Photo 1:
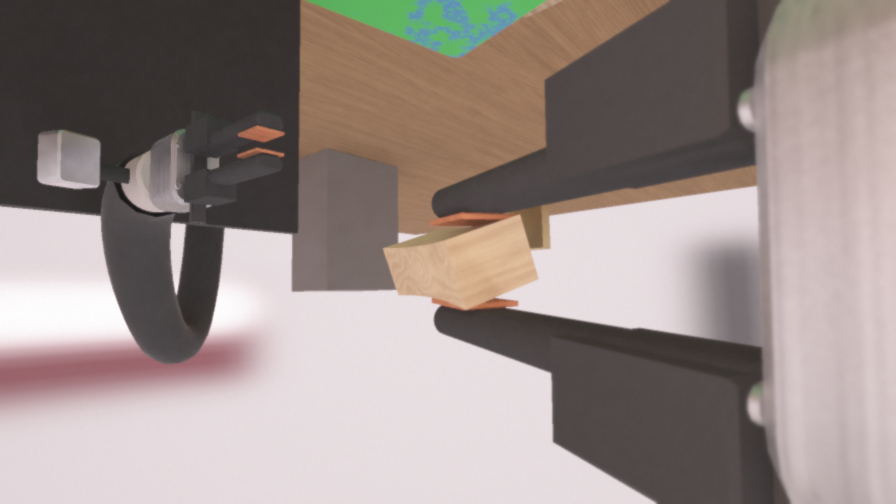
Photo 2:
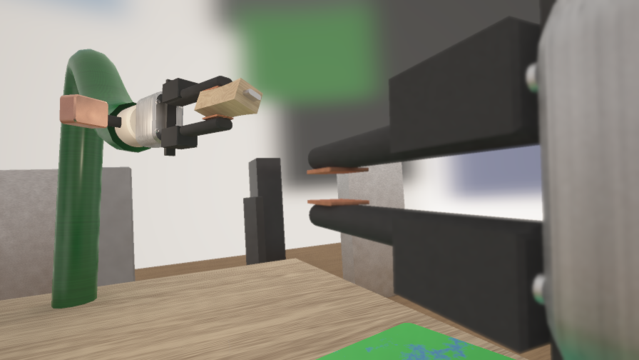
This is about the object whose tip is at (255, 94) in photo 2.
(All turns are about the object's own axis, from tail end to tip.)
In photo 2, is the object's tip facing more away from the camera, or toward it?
toward

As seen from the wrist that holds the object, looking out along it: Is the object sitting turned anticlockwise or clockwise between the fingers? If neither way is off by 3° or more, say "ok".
anticlockwise

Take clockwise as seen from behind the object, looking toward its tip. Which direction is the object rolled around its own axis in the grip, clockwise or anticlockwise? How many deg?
17.7° anticlockwise
